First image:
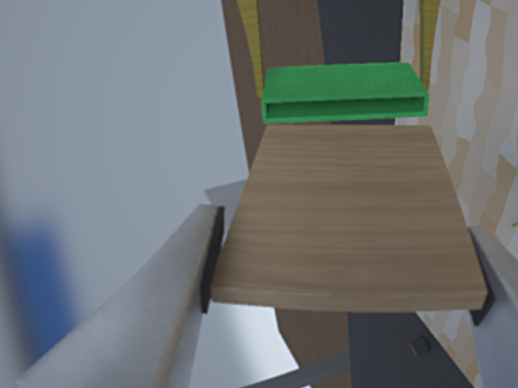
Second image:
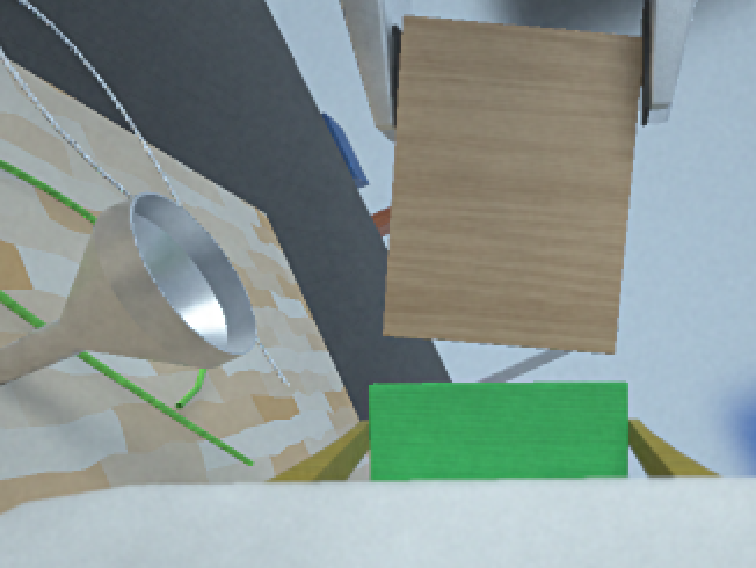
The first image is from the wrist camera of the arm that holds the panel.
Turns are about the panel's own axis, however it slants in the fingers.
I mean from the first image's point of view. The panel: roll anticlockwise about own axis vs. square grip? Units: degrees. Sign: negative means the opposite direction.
+9
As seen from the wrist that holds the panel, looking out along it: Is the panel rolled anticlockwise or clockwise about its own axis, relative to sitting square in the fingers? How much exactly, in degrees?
anticlockwise, 9 degrees
